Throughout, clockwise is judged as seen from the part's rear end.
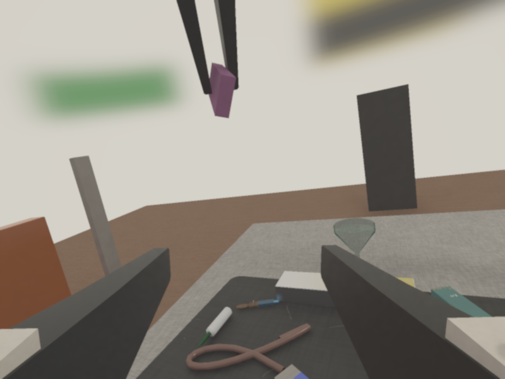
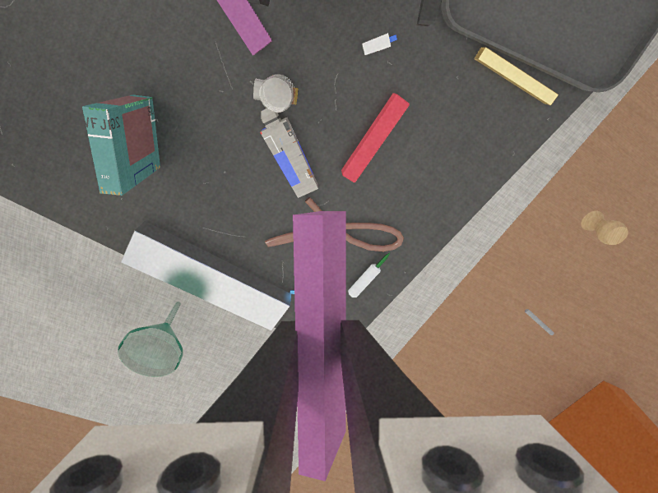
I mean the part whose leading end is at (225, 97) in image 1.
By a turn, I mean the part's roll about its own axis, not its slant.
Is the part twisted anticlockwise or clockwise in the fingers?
Anticlockwise
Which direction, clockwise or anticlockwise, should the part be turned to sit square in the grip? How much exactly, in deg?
20° clockwise
